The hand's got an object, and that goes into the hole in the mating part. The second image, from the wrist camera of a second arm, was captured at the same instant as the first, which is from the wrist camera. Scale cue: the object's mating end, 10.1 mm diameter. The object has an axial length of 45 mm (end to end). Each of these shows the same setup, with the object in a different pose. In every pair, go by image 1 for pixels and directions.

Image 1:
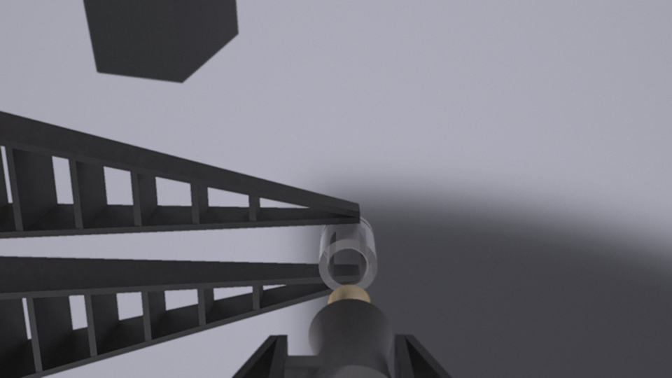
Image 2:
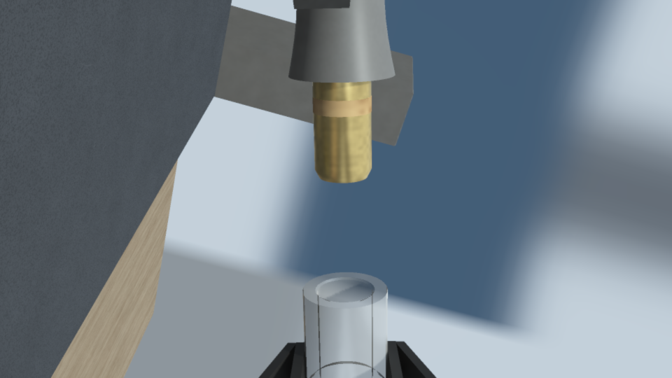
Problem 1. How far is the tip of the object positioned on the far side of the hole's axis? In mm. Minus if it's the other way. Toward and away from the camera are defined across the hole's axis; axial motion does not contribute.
0

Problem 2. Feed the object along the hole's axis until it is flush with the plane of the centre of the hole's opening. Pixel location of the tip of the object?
[348, 266]

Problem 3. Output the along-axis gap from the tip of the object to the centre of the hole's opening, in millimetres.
22 mm

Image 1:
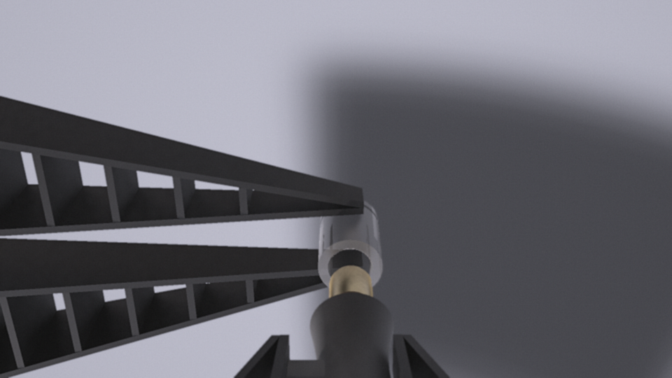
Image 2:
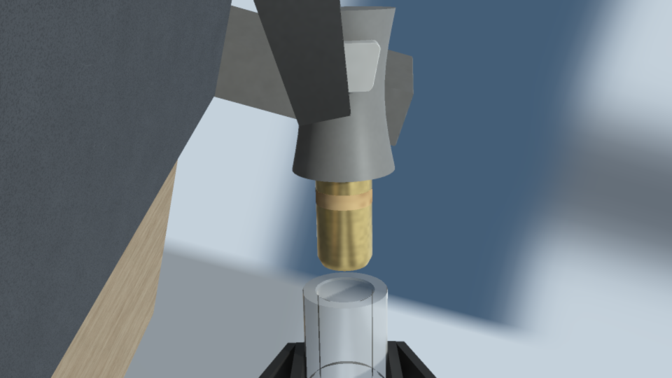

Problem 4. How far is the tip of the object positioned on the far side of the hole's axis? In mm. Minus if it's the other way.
0

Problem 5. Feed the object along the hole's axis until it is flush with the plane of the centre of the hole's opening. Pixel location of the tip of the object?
[350, 267]

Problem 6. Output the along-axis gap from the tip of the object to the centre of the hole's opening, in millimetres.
6 mm
